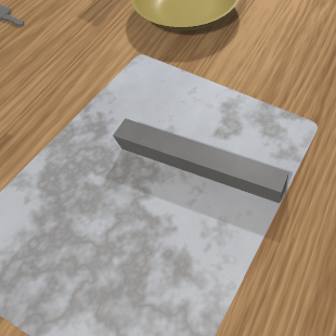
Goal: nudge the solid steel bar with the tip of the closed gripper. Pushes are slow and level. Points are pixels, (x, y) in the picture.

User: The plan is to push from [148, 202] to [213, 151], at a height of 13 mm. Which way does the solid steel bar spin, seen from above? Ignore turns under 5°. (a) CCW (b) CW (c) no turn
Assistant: c
